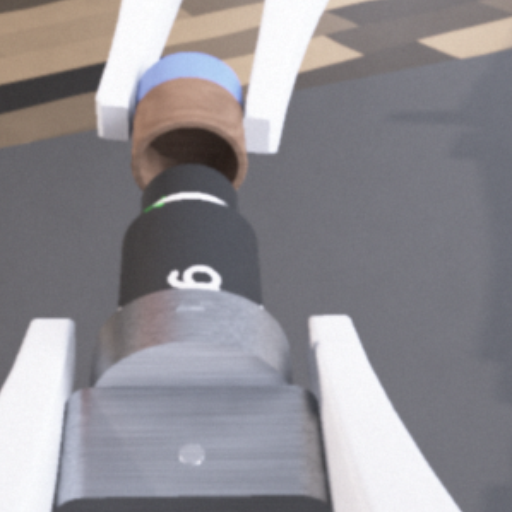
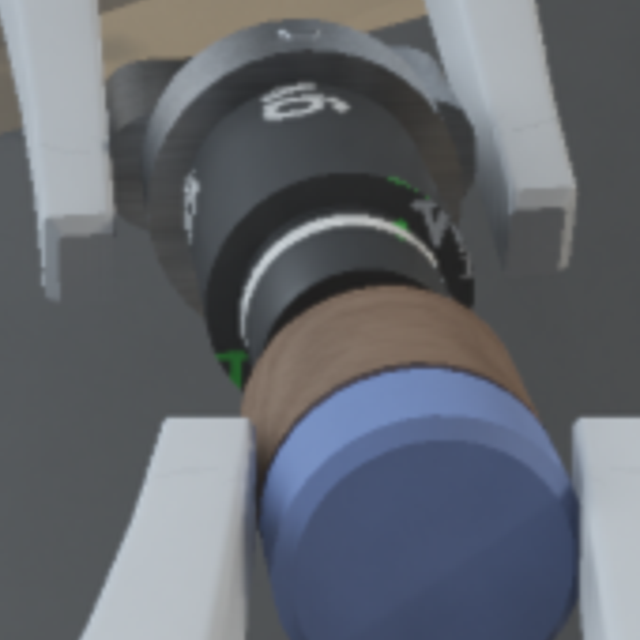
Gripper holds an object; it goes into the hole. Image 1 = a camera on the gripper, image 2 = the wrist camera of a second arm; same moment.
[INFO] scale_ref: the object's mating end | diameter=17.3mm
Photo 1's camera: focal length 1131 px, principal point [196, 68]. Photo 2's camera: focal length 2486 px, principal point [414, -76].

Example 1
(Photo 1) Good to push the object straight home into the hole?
Yes. It's lined up and straight, so slide it straight in.
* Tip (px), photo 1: [189, 200]
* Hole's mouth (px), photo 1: [189, 166]
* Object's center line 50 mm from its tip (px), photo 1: [191, 426]
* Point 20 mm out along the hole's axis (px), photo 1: [190, 238]
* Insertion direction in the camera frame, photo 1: [-0.01, -0.55, 0.84]
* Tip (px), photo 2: [362, 364]
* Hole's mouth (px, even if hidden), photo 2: [381, 417]
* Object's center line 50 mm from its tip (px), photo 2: [291, 157]
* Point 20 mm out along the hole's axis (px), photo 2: [345, 314]
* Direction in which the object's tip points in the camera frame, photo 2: [0.16, 0.24, -0.96]
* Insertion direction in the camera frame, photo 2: [0.16, 0.24, -0.96]
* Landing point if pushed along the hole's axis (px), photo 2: [381, 417]
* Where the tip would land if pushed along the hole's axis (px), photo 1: [189, 166]
